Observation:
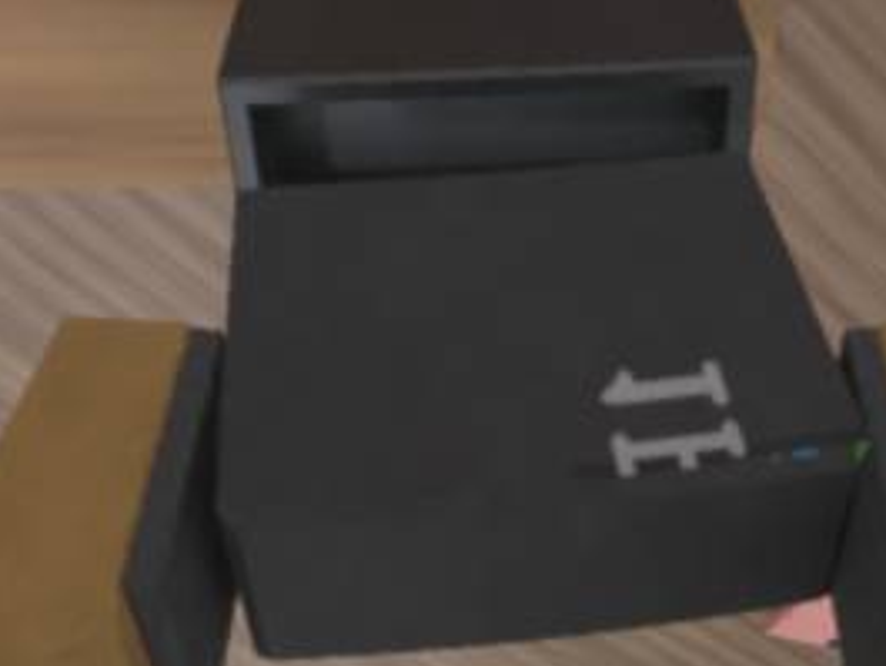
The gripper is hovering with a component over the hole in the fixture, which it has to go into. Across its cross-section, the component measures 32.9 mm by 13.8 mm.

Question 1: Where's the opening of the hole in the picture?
[492, 180]

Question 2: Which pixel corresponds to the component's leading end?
[494, 245]

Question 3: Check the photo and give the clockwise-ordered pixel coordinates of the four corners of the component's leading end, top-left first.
[252, 191], [726, 154], [712, 288], [273, 325]

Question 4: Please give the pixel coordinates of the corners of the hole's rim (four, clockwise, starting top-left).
[245, 104], [730, 85], [718, 245], [272, 263]

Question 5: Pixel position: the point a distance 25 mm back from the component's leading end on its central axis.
[546, 541]

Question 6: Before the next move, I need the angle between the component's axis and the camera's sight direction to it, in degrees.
41°

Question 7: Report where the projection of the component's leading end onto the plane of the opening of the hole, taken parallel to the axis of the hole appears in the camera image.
[491, 177]

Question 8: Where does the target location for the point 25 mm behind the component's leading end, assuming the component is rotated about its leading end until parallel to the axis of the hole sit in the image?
[506, 542]

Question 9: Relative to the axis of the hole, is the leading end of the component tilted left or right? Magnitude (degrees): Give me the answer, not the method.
Left, 5°

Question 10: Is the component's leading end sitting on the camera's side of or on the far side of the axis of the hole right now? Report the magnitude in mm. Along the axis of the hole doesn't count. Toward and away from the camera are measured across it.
Camera's side, 0.2 mm

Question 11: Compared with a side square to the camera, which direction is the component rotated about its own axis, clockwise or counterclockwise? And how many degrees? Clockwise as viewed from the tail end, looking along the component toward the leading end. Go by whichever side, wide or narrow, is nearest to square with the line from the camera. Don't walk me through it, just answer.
Clockwise, 6°

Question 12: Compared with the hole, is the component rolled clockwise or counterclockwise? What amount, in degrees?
Clockwise, 1°

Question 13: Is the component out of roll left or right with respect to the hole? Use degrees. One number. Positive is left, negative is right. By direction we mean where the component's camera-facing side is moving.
-1
